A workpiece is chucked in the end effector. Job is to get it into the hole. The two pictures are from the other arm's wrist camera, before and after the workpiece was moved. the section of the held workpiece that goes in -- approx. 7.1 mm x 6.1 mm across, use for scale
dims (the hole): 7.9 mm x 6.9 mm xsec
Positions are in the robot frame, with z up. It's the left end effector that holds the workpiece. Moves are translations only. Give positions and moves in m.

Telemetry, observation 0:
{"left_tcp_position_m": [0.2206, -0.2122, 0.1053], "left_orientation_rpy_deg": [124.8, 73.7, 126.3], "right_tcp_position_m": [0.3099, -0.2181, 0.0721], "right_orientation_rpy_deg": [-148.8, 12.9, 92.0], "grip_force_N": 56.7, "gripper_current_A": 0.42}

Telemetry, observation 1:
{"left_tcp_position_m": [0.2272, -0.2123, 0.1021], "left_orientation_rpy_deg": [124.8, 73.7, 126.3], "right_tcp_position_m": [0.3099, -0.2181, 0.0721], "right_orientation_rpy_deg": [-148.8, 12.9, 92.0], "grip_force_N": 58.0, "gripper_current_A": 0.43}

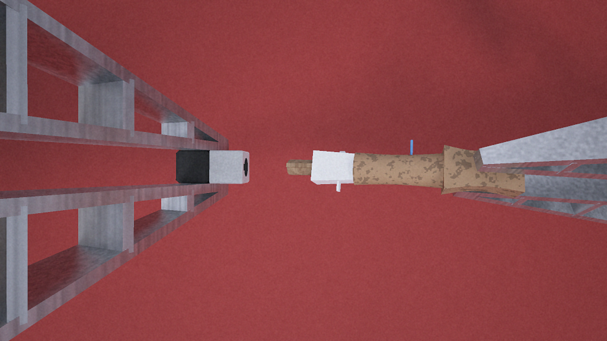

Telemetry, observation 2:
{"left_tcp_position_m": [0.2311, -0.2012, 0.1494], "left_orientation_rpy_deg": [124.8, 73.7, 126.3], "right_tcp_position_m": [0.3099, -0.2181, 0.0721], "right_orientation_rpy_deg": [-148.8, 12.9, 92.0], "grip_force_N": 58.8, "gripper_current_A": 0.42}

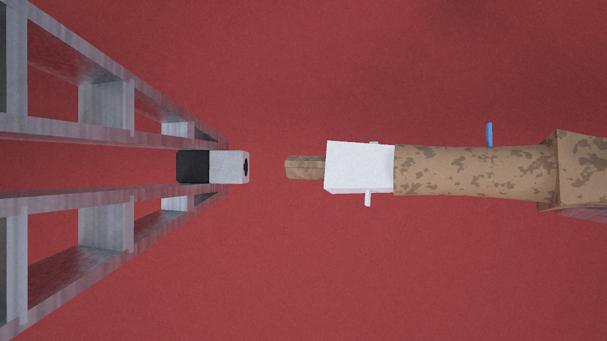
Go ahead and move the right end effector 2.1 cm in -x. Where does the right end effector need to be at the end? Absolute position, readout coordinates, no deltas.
[0.2889, -0.2181, 0.0721]

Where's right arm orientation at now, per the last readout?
[-148.8, 12.9, 92.0]
